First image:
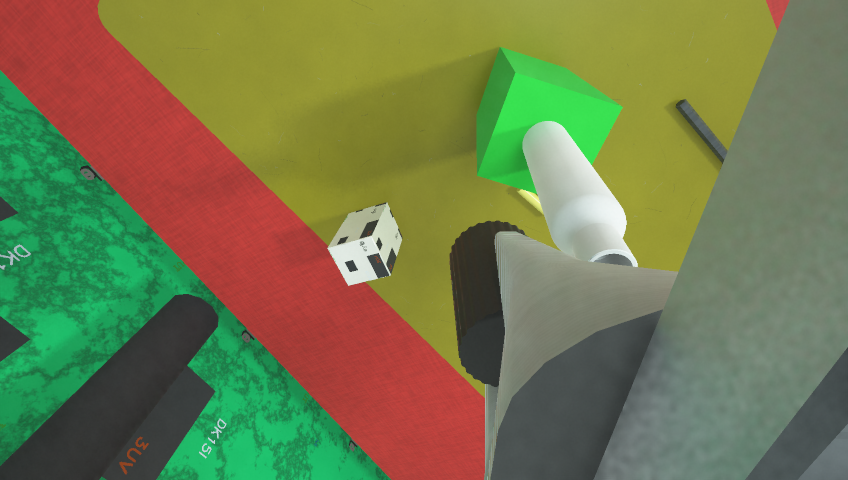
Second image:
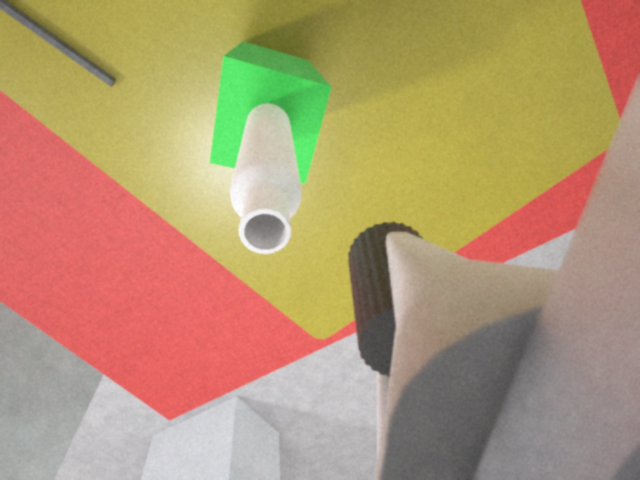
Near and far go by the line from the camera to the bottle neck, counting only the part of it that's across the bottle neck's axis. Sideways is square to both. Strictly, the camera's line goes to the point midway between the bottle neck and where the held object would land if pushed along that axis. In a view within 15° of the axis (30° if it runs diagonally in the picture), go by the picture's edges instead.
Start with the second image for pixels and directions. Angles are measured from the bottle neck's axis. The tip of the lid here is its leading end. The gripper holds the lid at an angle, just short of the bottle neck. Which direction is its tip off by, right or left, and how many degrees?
Right, 6.3 degrees
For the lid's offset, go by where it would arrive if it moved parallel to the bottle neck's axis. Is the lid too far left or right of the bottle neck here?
right
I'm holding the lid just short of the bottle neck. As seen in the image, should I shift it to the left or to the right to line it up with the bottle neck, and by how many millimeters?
To the left, 26 mm
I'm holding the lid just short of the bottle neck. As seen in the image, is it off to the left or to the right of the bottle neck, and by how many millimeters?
To the right, 26 mm
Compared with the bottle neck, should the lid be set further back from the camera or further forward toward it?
Further forward
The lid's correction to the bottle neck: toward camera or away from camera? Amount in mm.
Toward camera, 11 mm.
